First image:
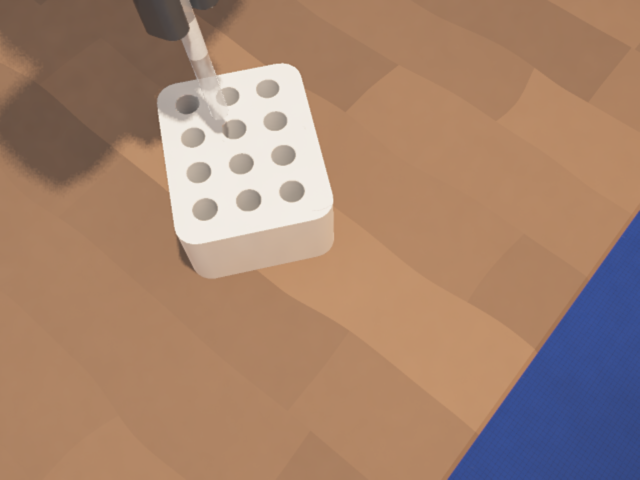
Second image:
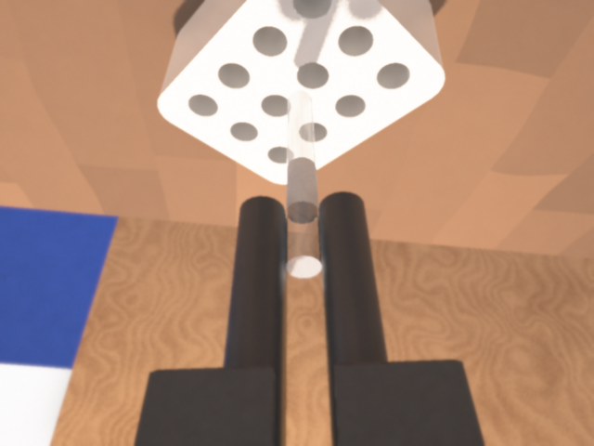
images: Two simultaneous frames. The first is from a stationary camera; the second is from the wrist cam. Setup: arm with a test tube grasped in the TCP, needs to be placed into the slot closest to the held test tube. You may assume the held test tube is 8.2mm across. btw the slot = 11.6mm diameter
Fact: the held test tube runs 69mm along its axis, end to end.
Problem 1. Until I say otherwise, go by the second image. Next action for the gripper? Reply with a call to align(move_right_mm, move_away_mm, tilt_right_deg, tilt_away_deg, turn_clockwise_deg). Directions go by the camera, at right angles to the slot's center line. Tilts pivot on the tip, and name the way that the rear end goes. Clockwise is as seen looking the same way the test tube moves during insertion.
align(4.0, 2.2, -3, 10, 0)
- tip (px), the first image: (220, 113)
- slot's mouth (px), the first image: (234, 128)
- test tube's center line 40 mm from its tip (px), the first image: (193, 43)
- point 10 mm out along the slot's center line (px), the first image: (231, 116)
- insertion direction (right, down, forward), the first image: [0.03, 0.44, 0.90]
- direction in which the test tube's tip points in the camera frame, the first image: [0.15, 0.56, 0.82]
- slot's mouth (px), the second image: (312, 76)
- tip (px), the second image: (299, 100)
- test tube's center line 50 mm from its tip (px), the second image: (302, 207)
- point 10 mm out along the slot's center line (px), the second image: (312, 96)
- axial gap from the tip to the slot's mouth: 1.46 cm
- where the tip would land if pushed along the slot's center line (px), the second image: (301, 71)
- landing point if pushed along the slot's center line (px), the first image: (225, 132)
